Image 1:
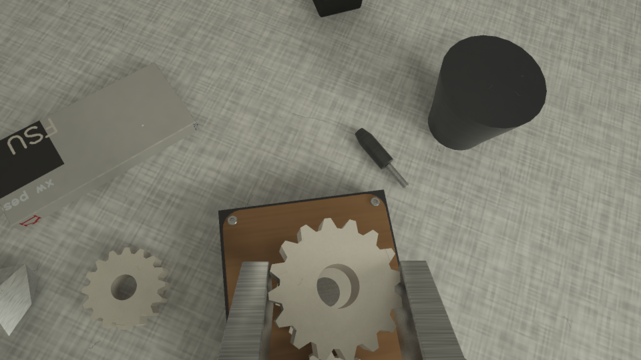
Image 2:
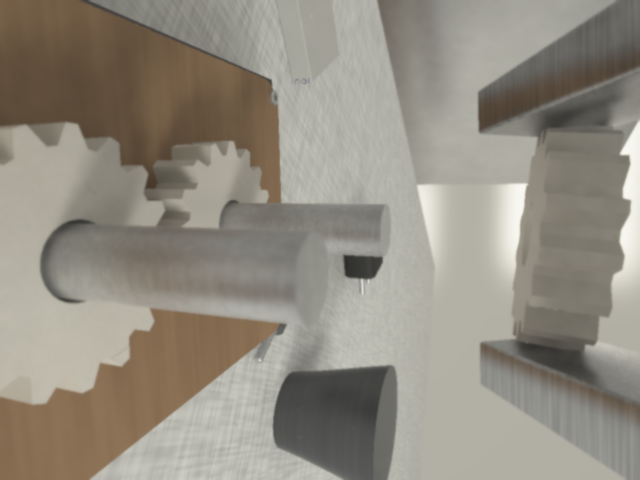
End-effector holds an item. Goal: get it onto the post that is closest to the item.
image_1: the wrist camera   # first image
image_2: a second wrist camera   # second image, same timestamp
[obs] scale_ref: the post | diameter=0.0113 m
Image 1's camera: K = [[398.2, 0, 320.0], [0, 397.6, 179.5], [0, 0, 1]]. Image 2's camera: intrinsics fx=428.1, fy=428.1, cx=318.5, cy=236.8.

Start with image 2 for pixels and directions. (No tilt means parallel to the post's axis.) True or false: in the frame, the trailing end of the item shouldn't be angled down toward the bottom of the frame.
True

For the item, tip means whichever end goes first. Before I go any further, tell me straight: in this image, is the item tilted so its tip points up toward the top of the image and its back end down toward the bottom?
Yes

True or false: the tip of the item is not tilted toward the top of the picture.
False
